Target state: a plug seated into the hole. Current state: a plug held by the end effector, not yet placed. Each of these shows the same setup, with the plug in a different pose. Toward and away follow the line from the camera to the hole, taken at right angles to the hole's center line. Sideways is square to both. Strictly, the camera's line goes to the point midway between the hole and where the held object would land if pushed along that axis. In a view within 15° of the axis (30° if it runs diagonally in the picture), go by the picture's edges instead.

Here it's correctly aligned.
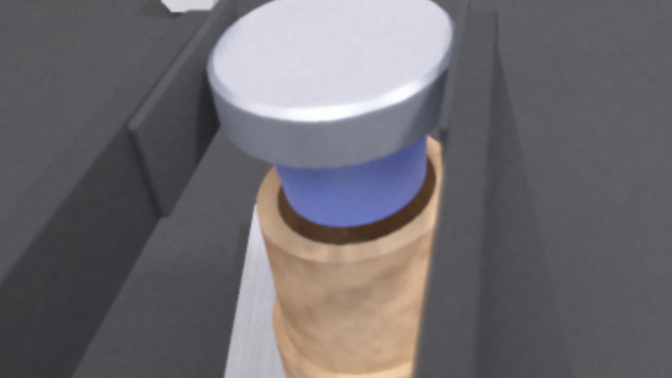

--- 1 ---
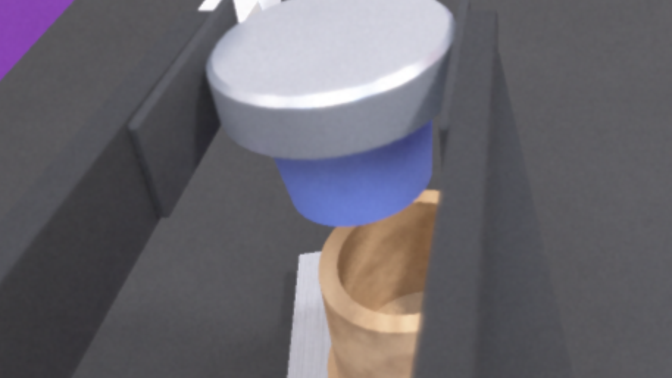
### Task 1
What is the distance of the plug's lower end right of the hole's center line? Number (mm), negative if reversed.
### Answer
-6.7
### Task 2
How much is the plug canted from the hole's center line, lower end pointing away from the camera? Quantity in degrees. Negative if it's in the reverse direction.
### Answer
-4
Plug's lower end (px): (362, 177)
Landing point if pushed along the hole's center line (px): (375, 266)

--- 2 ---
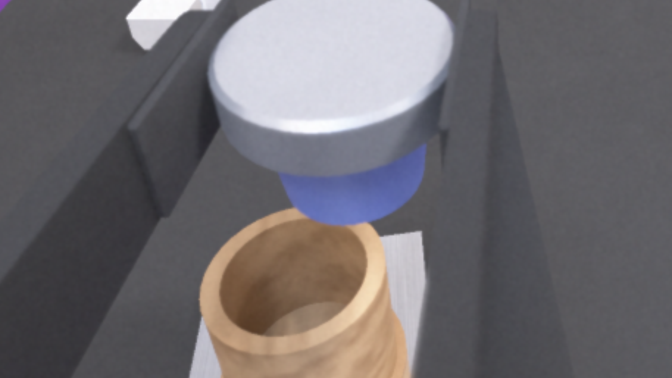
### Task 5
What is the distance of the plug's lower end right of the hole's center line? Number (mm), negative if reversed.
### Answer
13.9
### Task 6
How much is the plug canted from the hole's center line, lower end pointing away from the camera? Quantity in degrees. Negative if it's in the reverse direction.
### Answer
2
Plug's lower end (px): (356, 171)
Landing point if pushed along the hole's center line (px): (370, 267)

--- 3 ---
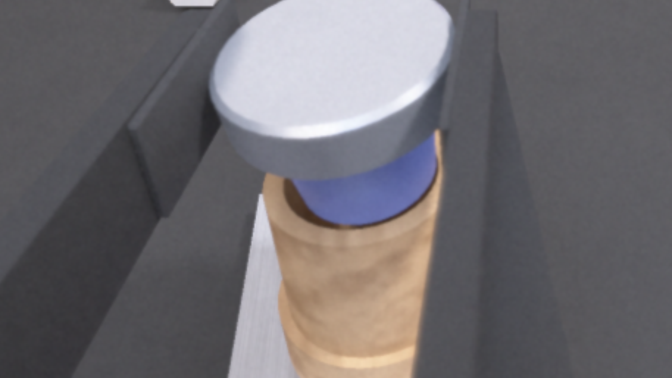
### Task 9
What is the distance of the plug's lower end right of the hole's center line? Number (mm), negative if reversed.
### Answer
1.3
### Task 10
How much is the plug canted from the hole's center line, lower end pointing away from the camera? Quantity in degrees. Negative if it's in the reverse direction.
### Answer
4
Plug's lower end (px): (369, 169)
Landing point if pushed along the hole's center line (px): (370, 176)
